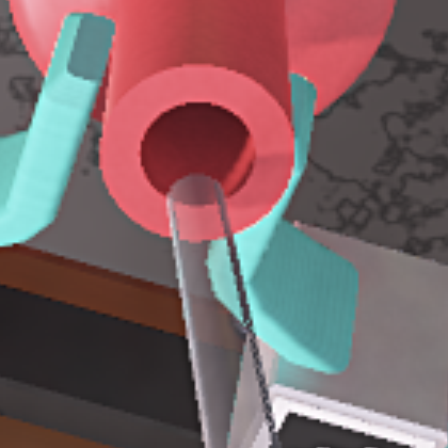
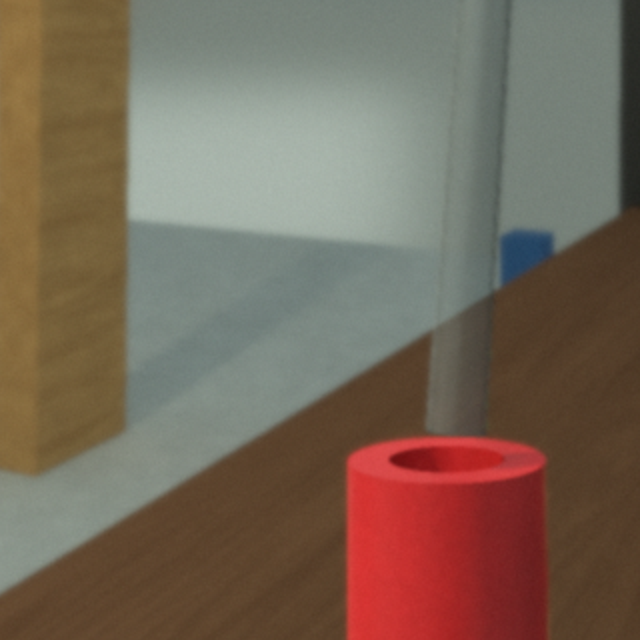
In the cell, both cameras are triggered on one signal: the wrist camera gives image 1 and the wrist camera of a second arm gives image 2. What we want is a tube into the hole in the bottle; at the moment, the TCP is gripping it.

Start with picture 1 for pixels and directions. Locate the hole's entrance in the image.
[197, 154]
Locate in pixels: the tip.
[196, 201]
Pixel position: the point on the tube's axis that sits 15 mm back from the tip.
[216, 307]
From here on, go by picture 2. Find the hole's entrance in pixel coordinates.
[446, 458]
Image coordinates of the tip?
[456, 432]
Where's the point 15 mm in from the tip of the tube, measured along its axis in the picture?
[470, 219]
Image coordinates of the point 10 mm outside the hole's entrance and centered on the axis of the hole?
[444, 318]
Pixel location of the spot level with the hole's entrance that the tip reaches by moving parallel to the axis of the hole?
[456, 466]
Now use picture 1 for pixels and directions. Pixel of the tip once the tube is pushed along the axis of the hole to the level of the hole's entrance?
[196, 185]
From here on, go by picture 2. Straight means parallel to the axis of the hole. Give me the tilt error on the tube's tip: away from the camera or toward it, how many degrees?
Toward the camera, 4°
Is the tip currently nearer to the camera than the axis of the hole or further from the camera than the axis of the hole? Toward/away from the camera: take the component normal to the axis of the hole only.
nearer
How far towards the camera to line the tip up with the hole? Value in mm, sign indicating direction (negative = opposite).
-2.4
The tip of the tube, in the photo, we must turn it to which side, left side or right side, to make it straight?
right
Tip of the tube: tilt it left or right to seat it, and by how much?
Right by 5°
